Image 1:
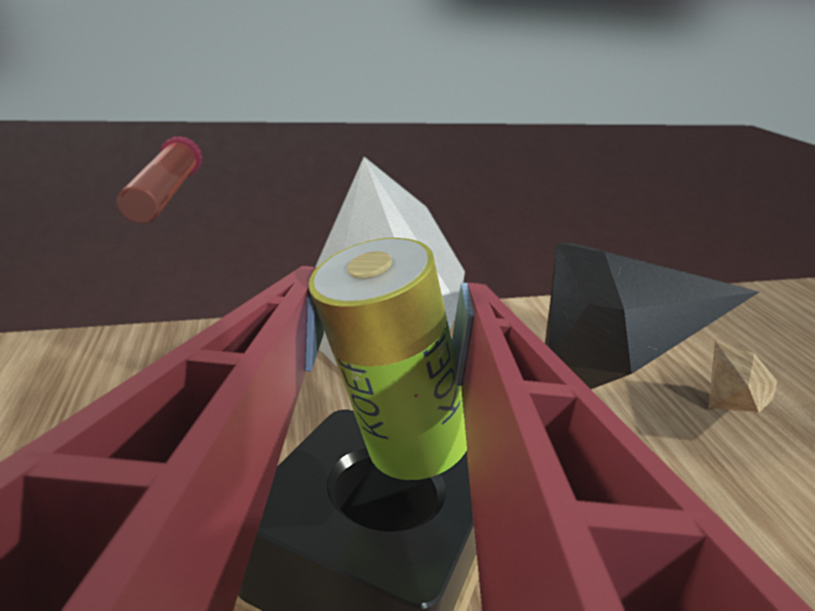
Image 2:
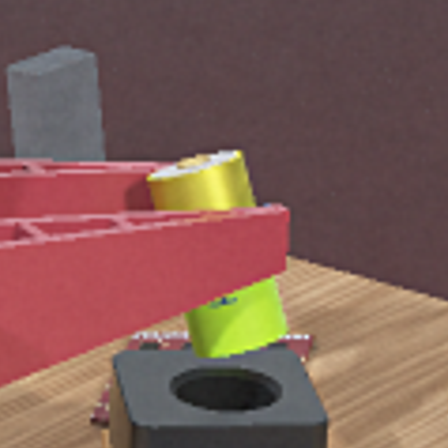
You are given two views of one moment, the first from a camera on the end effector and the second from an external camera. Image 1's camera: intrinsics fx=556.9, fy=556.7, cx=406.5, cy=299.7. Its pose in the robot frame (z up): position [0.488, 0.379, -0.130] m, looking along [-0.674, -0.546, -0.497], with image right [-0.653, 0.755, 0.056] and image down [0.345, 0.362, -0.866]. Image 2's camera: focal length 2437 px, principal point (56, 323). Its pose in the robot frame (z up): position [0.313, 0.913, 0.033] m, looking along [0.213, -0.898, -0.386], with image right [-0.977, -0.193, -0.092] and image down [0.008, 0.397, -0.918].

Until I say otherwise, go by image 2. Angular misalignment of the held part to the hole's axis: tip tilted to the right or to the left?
Right

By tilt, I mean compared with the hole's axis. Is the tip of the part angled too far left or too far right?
Too far right

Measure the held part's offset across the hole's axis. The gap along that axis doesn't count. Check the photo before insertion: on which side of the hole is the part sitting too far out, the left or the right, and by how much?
The right, 3.5 mm

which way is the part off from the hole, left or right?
right

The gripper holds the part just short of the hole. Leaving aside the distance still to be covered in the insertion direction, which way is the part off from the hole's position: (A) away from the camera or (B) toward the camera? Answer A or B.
B

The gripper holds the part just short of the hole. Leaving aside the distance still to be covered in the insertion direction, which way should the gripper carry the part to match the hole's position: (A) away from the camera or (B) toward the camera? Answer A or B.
A

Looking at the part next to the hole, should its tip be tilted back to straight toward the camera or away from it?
Its tip should be tilted back away from the camera.

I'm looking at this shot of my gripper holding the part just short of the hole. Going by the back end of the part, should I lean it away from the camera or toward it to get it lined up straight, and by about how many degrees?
Toward the camera, 10°
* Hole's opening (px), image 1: (386, 485)
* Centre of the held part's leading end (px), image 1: (419, 437)
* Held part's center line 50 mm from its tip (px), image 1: (370, 267)
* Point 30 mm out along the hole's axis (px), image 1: (397, 387)
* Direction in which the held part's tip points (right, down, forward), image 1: [0.21, 0.82, 0.53]
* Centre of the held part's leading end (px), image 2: (241, 343)
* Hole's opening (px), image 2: (225, 388)
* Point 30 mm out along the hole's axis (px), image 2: (231, 286)
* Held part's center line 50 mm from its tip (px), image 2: (194, 164)
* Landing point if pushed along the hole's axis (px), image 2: (238, 397)
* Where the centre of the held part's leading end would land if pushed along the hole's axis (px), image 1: (412, 487)
